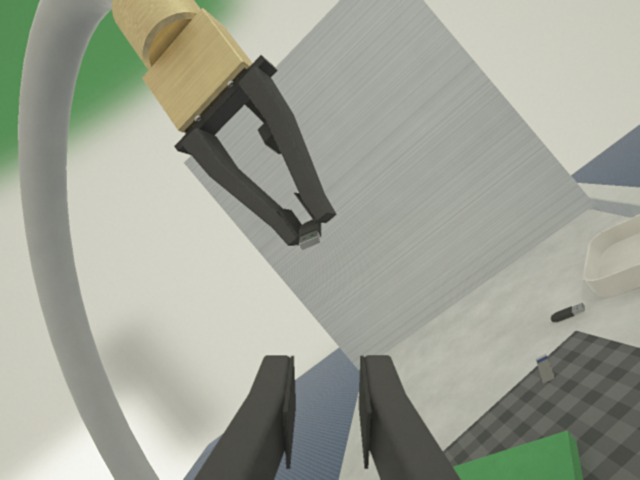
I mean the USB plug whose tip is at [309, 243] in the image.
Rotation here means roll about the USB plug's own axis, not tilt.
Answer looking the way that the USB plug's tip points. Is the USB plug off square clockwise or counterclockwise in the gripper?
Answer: Counterclockwise

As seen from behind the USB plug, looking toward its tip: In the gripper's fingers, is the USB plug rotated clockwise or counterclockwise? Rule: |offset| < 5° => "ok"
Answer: Counterclockwise

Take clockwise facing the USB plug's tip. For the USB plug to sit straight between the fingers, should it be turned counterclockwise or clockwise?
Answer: Counterclockwise

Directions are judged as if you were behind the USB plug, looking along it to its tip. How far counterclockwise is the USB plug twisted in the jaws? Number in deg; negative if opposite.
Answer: 18
